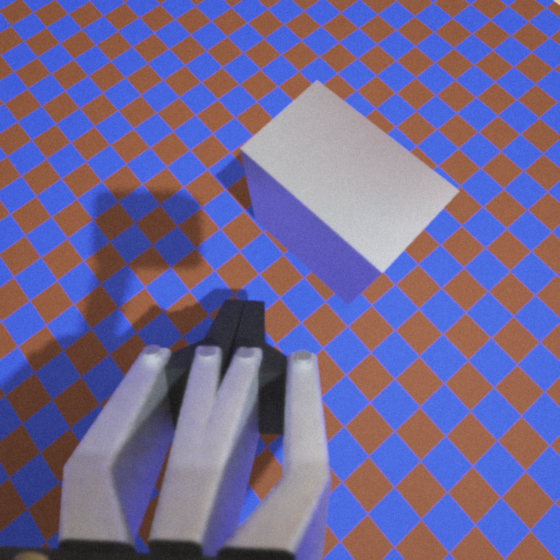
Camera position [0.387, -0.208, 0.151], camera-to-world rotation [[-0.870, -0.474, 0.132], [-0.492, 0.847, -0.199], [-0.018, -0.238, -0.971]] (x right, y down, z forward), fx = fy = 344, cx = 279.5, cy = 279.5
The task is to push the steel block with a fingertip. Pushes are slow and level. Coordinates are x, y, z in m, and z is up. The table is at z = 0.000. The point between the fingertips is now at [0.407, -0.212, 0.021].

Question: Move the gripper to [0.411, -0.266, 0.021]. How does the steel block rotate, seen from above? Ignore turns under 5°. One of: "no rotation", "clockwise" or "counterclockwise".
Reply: clockwise

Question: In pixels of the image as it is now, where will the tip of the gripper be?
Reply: [305, 206]

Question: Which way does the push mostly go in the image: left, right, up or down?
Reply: up

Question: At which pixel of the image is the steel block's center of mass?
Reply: [334, 208]

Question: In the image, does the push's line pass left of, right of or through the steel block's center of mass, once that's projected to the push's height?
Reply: Left of it
